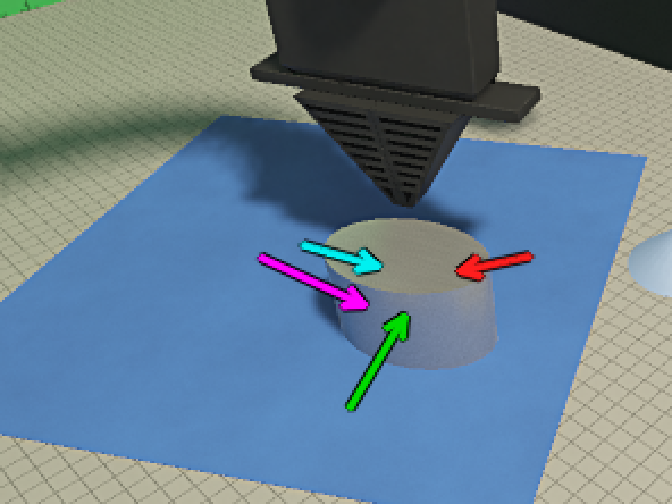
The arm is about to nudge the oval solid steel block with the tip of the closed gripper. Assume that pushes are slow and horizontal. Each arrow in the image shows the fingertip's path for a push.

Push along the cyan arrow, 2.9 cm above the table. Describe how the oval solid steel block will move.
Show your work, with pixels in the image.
The push goes from (304, 245) to (377, 266).
In the image, it goes mostly right.
The center of mass is at (412, 292). Projected to the push's height, it's at (409, 275).
The push's line passes through the center of mass.
Pushing right, through the center of mass, slides it with almost no turn.
Answer: It slides along with almost no turn.
